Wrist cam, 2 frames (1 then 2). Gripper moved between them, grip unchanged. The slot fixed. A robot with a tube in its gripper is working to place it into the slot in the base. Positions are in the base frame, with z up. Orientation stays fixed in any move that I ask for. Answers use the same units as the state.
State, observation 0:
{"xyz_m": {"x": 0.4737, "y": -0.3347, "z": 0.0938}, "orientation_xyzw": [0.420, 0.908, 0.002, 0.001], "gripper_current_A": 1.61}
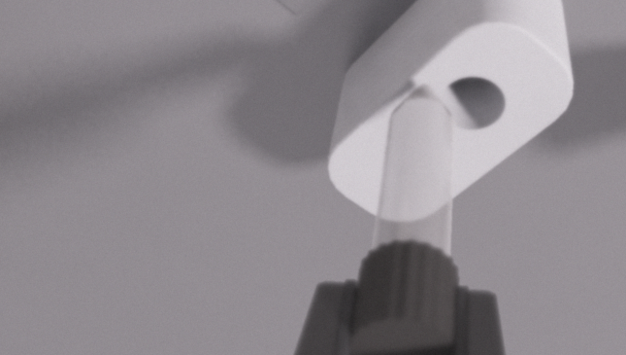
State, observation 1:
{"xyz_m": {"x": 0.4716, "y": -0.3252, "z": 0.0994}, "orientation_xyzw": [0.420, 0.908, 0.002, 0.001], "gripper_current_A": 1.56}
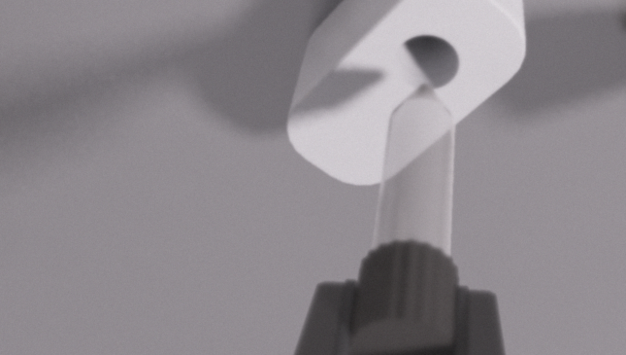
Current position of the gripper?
{"x": 0.4716, "y": -0.3252, "z": 0.0994}

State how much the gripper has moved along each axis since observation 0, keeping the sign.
{"x": -0.0021, "y": 0.0095, "z": 0.0056}

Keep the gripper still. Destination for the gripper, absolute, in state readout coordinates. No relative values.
{"x": 0.4716, "y": -0.3252, "z": 0.0994}

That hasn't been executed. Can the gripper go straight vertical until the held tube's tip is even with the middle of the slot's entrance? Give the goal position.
{"x": 0.4716, "y": -0.3252, "z": 0.0909}

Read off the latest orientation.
[0.420, 0.908, 0.002, 0.001]
